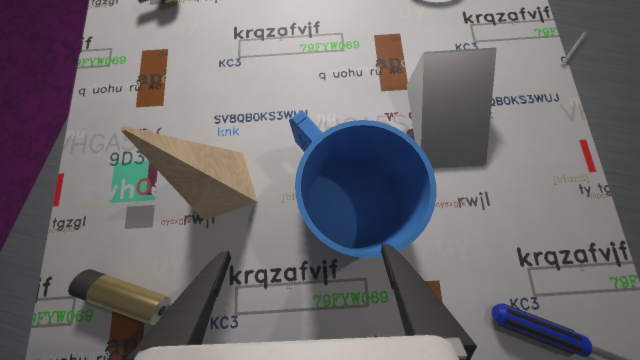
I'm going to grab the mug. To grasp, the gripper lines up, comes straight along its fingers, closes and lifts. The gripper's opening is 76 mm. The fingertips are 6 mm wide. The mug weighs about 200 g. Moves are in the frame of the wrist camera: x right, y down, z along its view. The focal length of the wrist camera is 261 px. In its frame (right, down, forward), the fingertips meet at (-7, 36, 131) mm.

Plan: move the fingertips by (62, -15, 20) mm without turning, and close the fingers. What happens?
It slips out of the fingers as they lift.

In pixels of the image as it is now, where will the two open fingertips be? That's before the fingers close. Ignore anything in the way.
(348, 218) and (480, 212)

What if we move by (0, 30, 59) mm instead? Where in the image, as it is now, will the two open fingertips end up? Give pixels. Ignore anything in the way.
(258, 272) and (362, 267)

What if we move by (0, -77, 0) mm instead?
(230, 102) and (381, 94)
